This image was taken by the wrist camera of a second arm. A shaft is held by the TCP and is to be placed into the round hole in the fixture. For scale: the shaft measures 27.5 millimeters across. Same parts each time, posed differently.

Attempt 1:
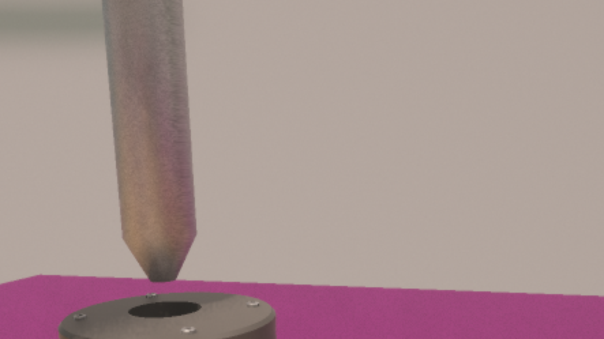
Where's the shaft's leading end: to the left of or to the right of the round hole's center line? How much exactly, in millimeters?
0.1 mm right

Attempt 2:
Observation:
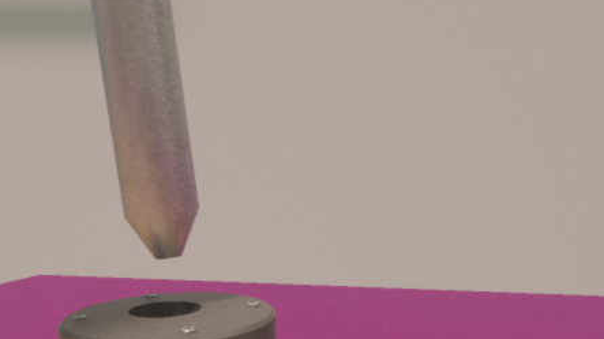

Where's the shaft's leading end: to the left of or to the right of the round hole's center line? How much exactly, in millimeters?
2.8 mm right

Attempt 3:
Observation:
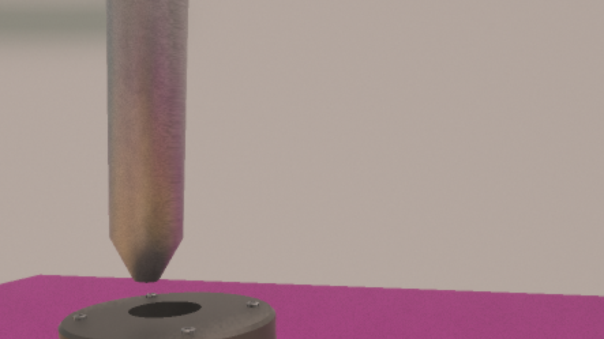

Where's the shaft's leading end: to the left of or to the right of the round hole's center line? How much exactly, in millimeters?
6.2 mm left

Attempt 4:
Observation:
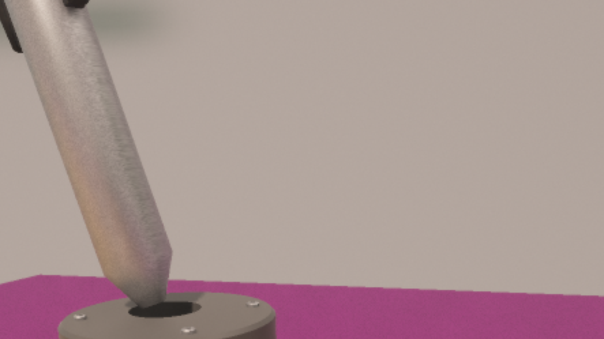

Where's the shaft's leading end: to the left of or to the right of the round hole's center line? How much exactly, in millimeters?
4.3 mm left

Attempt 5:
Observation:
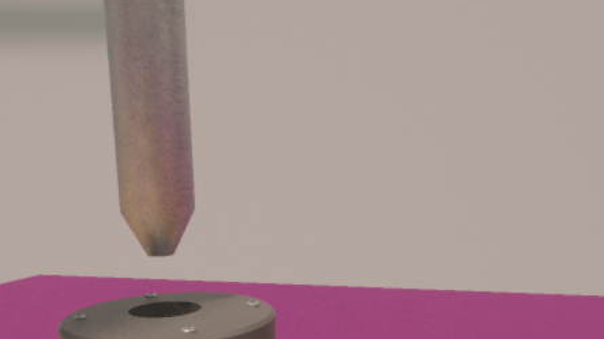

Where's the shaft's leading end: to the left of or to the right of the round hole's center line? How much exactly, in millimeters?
0.0 mm

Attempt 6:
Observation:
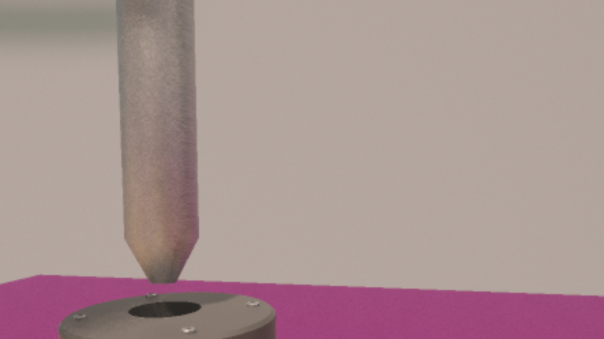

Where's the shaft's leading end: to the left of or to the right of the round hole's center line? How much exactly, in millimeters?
0.1 mm right

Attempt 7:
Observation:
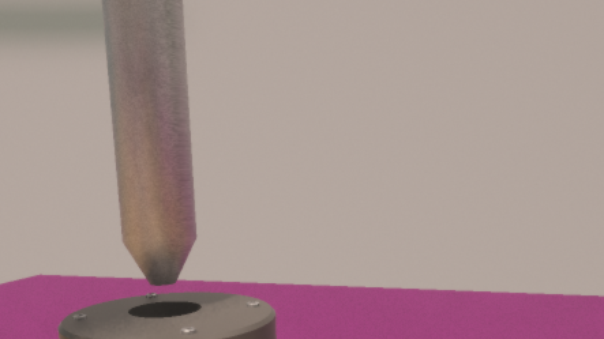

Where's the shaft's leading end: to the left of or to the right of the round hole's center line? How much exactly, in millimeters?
0.0 mm

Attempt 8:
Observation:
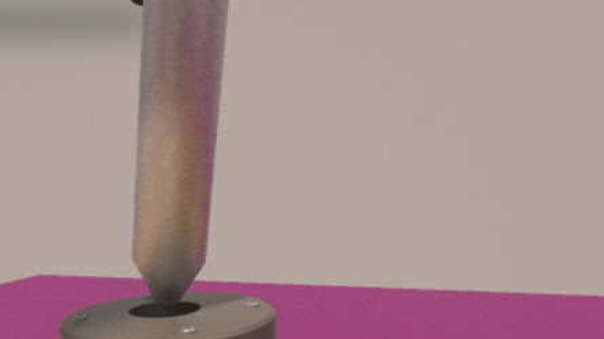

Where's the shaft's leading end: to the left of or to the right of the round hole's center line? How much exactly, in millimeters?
0.8 mm right
